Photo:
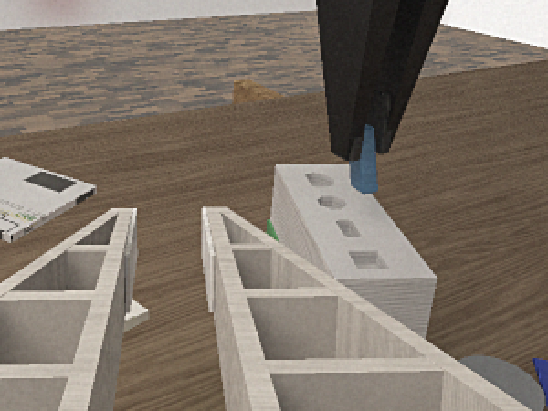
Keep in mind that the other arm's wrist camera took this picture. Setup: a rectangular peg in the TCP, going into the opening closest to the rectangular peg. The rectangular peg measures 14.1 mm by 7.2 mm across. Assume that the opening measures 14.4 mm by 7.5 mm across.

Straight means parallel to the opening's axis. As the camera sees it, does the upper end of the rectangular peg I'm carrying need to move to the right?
Yes
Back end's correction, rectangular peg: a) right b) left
a
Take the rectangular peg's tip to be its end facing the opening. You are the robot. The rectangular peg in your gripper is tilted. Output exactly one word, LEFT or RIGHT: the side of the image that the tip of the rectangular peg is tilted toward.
RIGHT
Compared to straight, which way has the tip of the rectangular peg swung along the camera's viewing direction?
Toward the camera
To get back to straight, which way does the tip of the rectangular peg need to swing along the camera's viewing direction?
Away from the camera
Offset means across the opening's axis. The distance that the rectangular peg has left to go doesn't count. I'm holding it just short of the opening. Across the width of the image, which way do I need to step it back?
To the left.
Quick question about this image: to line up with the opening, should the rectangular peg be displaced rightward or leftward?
It should be displaced leftward.
